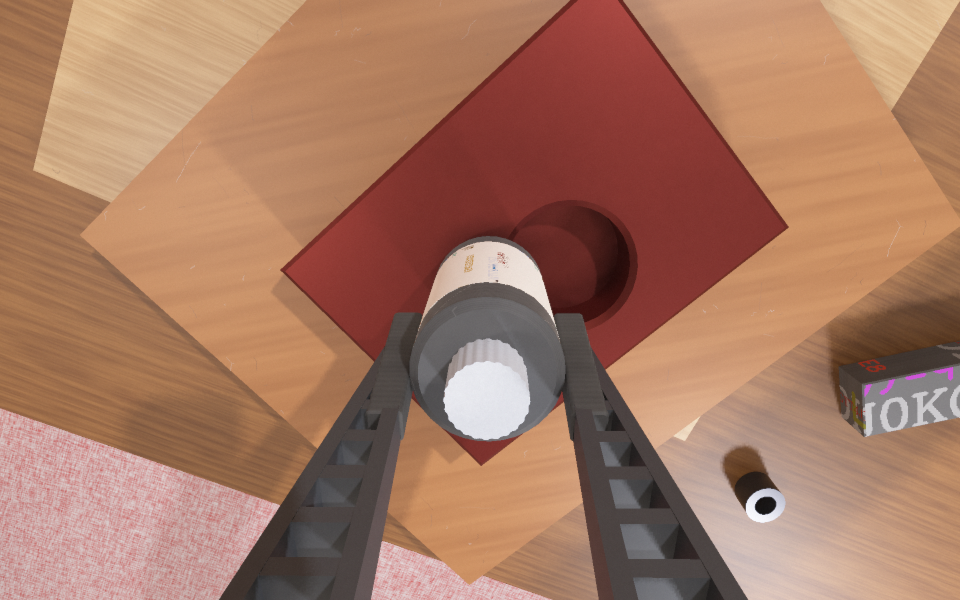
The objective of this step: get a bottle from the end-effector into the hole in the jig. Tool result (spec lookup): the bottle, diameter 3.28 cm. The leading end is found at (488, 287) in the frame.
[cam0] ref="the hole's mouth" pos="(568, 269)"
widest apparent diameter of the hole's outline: 126 px
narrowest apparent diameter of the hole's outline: 119 px
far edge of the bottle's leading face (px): (502, 330)
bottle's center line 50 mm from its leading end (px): (487, 346)
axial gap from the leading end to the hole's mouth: 3.4 mm
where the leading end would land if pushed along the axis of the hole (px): (488, 284)
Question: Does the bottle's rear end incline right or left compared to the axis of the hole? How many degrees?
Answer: left, 1°
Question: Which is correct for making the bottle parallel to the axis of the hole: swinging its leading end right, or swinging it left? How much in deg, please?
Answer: left, 1°
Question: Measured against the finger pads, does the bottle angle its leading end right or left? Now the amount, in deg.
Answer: 0°
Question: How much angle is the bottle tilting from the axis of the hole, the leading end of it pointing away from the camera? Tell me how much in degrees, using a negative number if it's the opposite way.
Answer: 2
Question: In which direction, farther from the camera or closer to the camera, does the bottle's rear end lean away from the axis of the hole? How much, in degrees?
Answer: closer, 2°
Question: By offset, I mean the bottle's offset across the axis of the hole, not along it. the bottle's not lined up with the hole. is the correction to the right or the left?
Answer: to the right
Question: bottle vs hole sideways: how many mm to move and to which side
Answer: 25.2 mm, right
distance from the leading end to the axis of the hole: 25.3 mm
